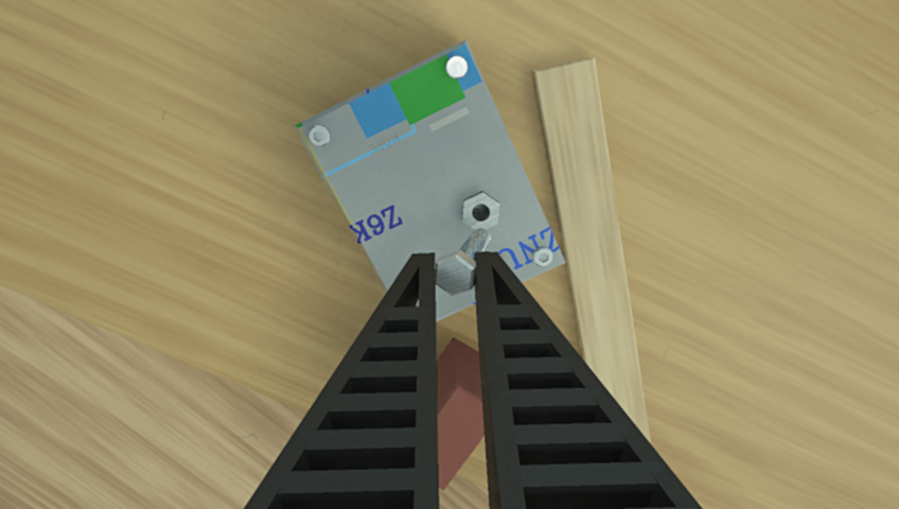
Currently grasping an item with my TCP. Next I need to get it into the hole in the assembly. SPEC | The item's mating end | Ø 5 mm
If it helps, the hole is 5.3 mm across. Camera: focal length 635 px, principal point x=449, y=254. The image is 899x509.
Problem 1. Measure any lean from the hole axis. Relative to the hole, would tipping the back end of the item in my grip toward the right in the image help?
Yes
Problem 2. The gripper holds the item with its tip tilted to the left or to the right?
The tip is tilted to the right.
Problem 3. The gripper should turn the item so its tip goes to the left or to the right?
So the tip goes to the left.
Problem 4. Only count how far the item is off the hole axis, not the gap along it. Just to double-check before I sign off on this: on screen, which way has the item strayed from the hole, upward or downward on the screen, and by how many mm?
Upward, 0.9 mm
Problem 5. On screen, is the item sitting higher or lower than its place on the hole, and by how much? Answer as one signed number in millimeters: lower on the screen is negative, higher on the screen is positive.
+0.9 mm
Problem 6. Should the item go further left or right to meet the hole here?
right
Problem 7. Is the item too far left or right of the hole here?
left
